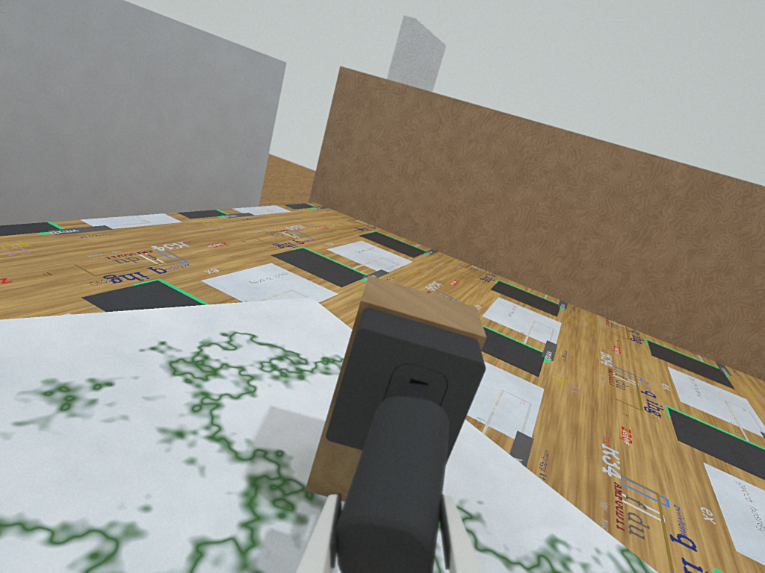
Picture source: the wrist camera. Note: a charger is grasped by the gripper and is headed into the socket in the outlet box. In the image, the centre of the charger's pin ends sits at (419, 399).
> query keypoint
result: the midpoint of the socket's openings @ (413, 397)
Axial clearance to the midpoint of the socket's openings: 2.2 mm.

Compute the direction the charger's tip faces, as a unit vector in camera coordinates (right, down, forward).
[0.20, -0.42, 0.88]

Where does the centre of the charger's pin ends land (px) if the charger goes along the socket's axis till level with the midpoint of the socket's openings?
(419, 396)

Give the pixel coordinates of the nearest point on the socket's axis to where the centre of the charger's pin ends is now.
(413, 400)

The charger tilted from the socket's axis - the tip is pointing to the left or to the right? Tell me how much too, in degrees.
right, 9°

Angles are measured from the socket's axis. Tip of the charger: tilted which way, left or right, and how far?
9° to the right

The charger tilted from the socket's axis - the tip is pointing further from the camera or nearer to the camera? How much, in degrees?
nearer, 6°

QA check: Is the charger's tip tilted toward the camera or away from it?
The tip is tilted 6° toward the camera.

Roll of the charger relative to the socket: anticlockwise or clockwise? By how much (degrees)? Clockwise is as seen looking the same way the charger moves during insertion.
anticlockwise, 16°

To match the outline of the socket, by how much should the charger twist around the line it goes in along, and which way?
Clockwise, 16°.

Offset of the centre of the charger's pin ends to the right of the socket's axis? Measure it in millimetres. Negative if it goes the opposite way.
2.0

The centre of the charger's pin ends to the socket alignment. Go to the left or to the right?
left

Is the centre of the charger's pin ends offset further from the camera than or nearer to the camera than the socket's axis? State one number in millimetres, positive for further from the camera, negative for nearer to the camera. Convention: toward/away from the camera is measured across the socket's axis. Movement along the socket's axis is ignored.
-0.6
